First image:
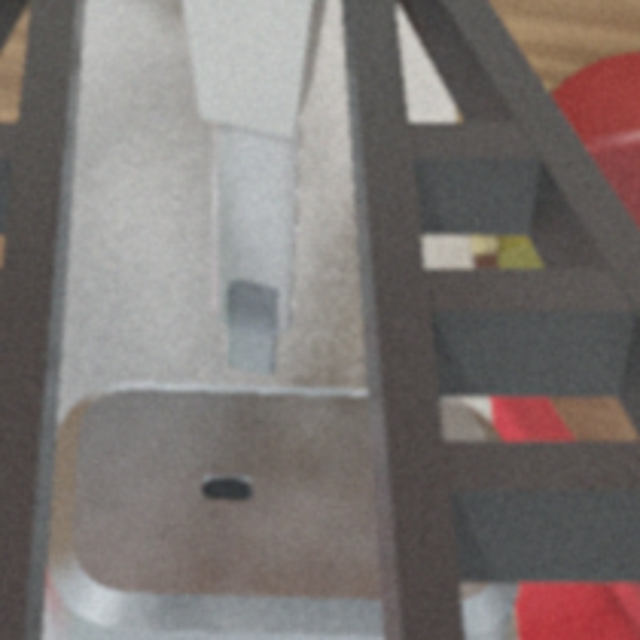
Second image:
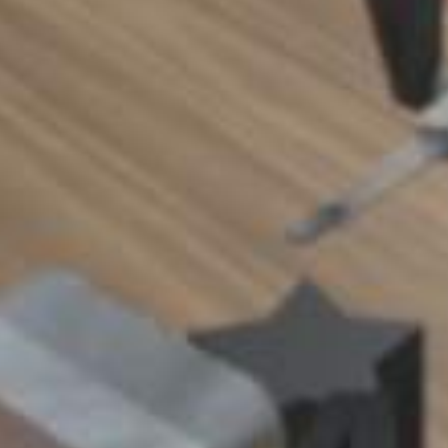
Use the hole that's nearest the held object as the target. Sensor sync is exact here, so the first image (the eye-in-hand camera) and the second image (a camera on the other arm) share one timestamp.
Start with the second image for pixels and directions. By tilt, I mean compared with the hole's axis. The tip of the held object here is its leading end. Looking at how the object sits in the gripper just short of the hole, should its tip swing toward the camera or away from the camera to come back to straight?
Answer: Its tip should swing 3° away from the camera.

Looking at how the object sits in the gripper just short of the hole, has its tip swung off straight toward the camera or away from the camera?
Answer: Its tip has swung 3° toward the camera.

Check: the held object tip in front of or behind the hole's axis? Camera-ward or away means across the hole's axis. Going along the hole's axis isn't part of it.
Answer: In front

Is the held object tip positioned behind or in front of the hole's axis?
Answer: In front

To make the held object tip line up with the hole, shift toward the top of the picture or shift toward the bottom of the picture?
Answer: Down

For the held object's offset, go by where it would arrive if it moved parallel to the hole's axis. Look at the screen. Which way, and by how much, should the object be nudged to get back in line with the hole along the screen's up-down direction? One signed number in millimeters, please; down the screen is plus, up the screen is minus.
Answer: +3 mm

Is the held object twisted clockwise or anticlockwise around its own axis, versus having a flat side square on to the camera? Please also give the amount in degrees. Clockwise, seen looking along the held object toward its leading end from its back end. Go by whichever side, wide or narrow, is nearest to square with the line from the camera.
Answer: Can't tell exactly from this view: probably between 21° anticlockwise and 82° anticlockwise. A closer look or another angle would help.

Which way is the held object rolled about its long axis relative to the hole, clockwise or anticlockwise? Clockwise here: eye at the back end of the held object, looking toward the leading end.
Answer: Clockwise
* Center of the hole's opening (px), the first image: (227, 487)
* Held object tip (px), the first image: (252, 363)
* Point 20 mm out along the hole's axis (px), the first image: (243, 342)
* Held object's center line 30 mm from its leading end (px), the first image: (258, 68)
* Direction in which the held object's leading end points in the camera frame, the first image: [0.00, 0.77, 0.64]
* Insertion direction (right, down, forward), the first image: [-0.05, 0.75, 0.66]
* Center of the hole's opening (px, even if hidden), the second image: (141, 376)
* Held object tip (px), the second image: (295, 240)
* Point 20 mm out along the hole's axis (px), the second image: (268, 292)
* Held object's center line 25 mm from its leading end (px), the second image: (425, 150)
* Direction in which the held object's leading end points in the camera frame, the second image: [-0.60, 0.50, -0.62]
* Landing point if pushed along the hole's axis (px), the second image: (138, 342)
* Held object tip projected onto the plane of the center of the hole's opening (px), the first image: (231, 544)
